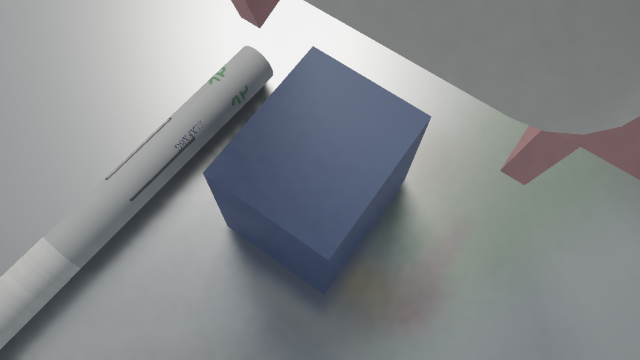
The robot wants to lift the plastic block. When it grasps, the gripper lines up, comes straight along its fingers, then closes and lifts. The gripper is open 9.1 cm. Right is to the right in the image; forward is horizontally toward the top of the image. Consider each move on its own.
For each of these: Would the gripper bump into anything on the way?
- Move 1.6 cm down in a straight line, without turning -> No.
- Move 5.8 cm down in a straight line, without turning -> Yes.
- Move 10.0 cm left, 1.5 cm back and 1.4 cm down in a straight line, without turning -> Yes.
